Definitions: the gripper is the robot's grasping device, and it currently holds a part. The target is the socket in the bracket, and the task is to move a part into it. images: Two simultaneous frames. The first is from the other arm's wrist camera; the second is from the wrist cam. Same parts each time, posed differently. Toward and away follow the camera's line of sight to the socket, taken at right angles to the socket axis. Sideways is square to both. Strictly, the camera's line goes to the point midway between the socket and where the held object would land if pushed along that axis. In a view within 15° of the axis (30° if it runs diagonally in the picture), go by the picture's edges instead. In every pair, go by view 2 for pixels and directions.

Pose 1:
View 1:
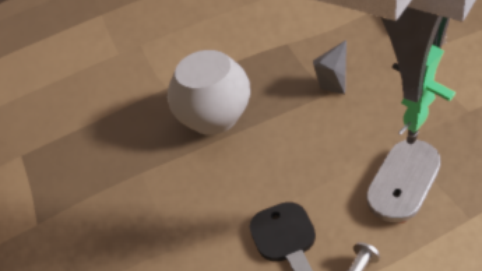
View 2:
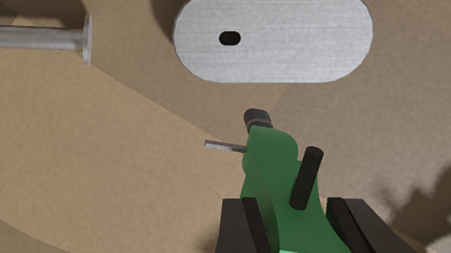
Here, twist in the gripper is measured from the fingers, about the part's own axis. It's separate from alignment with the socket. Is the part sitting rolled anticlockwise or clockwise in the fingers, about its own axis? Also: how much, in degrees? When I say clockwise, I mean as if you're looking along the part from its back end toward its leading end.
11° clockwise

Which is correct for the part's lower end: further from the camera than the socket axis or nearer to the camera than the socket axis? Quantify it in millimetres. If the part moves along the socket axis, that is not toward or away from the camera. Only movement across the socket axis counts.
3.4 mm further

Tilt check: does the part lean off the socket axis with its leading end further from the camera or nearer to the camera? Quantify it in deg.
2° nearer
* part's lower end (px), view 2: x=256, y=116
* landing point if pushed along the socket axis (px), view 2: x=233, y=52

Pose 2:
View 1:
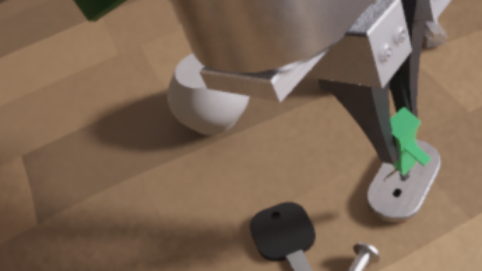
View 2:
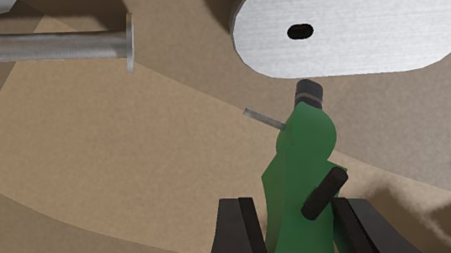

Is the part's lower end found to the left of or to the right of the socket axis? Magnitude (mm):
1.8 mm left

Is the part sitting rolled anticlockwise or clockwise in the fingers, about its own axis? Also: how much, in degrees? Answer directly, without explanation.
19° clockwise

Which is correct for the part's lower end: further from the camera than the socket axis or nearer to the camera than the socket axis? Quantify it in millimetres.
2.3 mm further
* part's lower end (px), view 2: x=309, y=87
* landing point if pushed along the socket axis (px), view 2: x=294, y=44

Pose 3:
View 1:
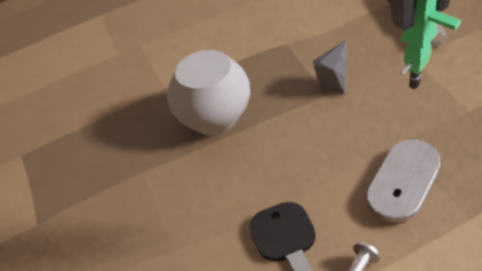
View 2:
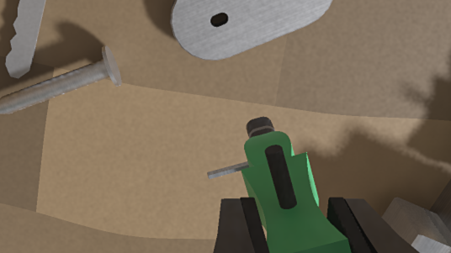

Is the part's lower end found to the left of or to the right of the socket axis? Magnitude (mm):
0.4 mm right

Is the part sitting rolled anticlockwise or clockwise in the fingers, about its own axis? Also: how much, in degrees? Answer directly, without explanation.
17° anticlockwise

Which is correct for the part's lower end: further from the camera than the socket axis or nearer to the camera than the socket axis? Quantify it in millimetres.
2.4 mm further

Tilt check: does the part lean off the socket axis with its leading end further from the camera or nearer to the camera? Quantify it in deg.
0°
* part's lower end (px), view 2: x=258, y=125
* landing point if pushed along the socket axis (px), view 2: x=223, y=27

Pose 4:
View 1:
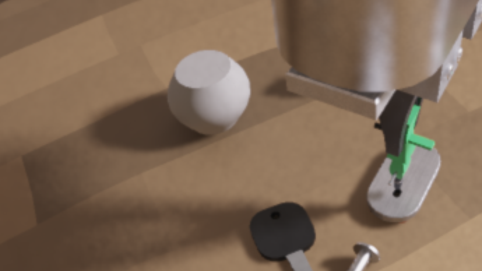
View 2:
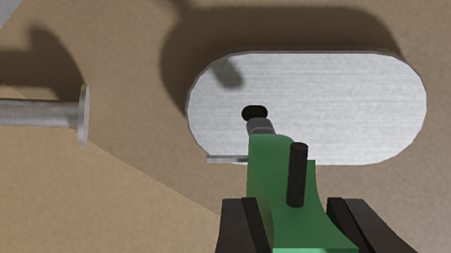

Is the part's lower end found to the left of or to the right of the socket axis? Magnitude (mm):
0.0 mm

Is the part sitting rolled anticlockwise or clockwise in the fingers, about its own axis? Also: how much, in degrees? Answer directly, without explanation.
0°

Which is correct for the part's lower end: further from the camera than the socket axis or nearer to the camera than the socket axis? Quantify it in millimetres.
0.0 mm

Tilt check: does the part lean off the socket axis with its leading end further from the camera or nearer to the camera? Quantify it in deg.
0°
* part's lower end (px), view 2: x=258, y=125
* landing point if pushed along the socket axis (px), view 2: x=254, y=113
